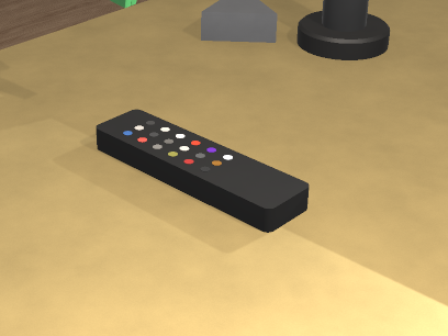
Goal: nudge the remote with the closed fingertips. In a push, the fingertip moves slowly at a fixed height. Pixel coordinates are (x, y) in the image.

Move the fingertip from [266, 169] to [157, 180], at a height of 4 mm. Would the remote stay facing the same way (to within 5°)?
No.
